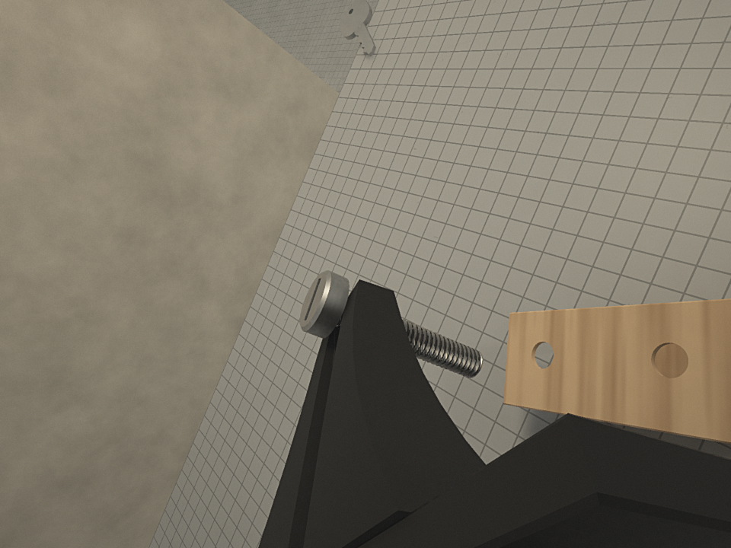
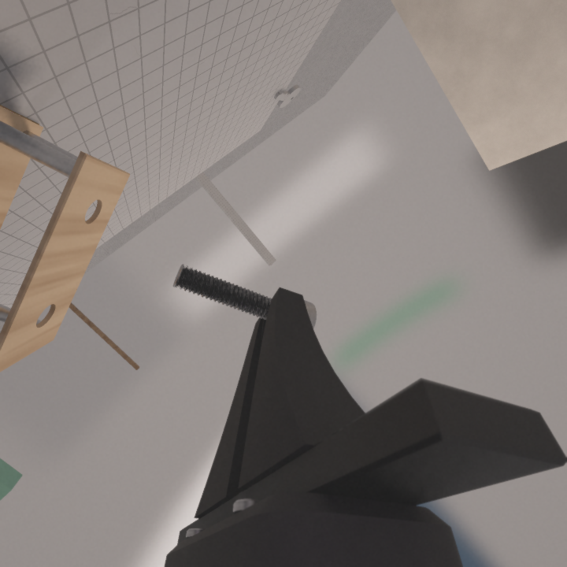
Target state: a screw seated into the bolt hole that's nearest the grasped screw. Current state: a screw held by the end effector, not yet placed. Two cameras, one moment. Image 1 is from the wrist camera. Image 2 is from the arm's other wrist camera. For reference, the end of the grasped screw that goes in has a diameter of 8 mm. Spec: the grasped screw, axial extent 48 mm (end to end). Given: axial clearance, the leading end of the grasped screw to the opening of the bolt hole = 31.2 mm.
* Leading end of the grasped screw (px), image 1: (473, 364)
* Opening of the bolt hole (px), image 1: (542, 355)
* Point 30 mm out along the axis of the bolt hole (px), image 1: (467, 340)
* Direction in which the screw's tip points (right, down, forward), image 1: [0.86, 0.38, 0.34]
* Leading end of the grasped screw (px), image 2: (177, 275)
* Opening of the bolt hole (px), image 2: (93, 211)
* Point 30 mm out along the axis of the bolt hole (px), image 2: (184, 257)
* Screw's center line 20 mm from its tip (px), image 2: (236, 297)
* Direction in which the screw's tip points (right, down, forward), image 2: [-0.86, -0.36, -0.37]
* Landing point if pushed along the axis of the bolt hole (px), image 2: (75, 226)
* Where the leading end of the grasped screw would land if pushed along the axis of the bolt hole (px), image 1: (554, 377)
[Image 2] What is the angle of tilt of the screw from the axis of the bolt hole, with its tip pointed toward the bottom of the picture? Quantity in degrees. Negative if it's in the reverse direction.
5
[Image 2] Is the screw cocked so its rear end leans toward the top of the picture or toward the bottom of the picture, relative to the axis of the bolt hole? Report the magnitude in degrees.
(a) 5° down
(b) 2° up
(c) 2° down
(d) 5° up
d
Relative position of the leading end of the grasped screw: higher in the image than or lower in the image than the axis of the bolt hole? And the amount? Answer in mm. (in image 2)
6.1 mm lower
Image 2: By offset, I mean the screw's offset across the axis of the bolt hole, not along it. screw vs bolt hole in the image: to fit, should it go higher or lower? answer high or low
high
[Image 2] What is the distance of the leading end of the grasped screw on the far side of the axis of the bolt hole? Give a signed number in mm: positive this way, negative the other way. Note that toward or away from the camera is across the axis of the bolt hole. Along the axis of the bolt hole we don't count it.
-5.4
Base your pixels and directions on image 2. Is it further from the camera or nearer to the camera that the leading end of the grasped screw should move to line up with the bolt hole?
Further
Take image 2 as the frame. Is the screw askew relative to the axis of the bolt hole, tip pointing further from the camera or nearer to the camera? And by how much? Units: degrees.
10° nearer
